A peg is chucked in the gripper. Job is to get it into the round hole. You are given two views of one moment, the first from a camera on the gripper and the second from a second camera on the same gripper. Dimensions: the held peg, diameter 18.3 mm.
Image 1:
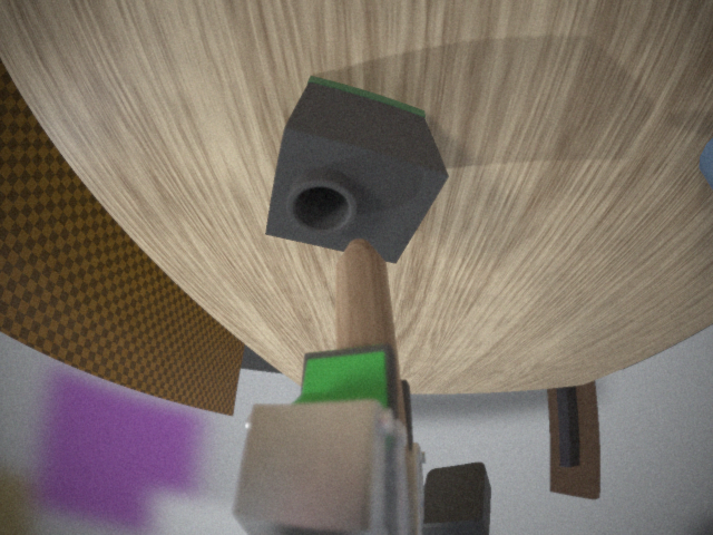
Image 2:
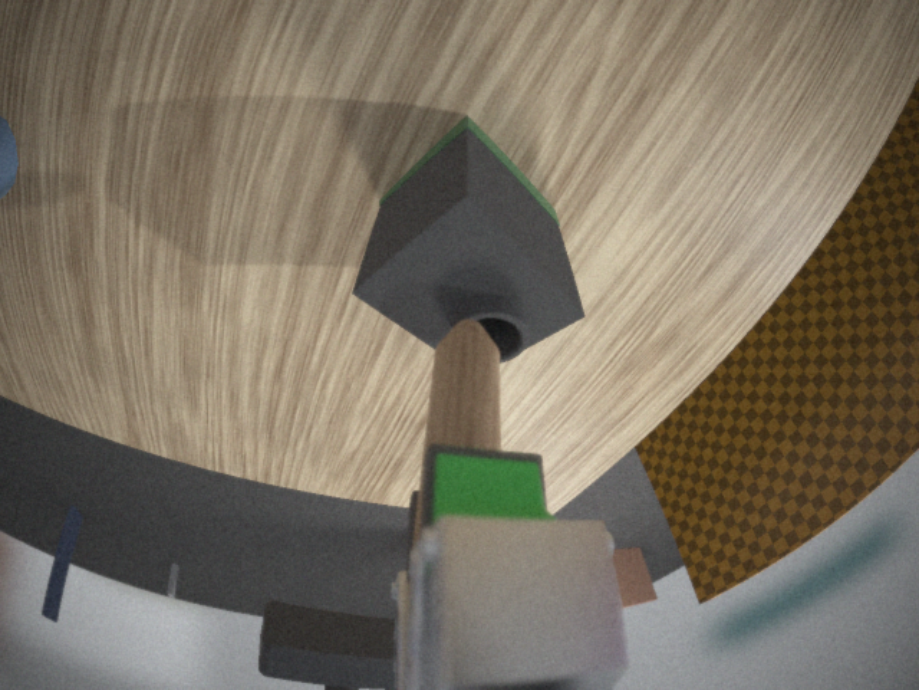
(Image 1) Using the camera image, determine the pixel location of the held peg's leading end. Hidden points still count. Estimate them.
x=359, y=246
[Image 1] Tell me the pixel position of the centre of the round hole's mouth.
x=321, y=210
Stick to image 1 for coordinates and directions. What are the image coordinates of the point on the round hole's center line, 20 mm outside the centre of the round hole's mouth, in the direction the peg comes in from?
x=316, y=248
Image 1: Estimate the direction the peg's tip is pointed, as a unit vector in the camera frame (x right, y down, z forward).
[-0.06, -0.78, 0.62]
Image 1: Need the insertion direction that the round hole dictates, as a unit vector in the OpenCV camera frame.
[0.00, -0.77, 0.64]
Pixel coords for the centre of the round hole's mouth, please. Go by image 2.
x=490, y=340
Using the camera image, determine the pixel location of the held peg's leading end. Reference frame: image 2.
x=468, y=329
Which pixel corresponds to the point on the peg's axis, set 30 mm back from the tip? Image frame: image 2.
x=464, y=411
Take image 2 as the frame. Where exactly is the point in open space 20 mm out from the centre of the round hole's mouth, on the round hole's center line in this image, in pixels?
x=492, y=388
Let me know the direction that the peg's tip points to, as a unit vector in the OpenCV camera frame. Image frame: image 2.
[0.04, -0.73, 0.68]
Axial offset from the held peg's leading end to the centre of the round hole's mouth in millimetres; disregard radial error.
9.3 mm
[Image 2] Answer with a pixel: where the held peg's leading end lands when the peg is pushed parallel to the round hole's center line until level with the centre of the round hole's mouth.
x=468, y=307
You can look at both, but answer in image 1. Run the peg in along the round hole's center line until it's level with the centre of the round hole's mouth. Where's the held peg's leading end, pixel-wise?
x=359, y=229
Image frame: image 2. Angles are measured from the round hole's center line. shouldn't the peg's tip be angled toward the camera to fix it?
yes
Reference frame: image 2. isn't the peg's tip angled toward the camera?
no
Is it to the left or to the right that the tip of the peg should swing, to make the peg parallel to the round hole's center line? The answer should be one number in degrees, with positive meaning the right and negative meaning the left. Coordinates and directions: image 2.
-2
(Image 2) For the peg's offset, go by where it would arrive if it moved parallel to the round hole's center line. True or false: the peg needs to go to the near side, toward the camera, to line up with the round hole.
False
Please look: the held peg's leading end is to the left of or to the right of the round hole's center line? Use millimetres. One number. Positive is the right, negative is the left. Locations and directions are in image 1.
15.1
